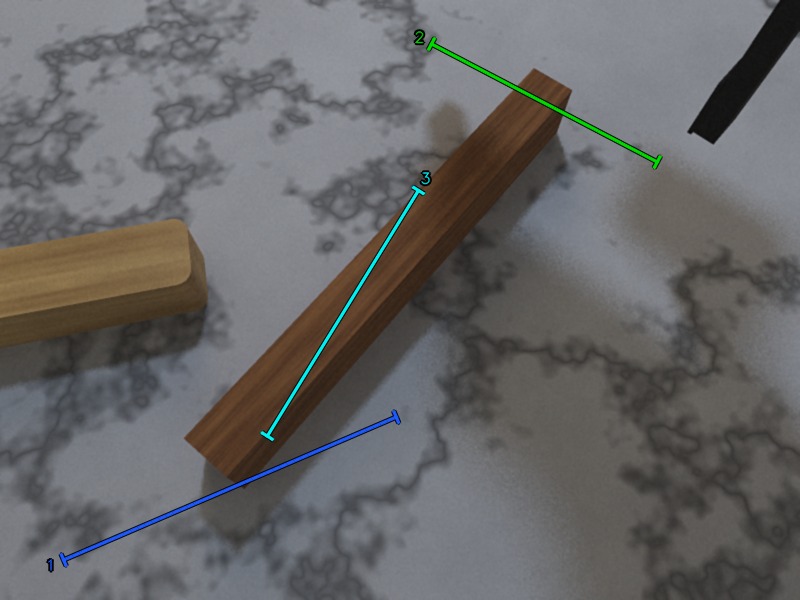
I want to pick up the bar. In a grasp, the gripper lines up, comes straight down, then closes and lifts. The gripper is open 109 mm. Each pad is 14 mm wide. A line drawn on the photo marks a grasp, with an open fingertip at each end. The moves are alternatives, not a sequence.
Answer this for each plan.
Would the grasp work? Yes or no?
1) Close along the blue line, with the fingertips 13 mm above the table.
No
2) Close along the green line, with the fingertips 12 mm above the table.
Yes
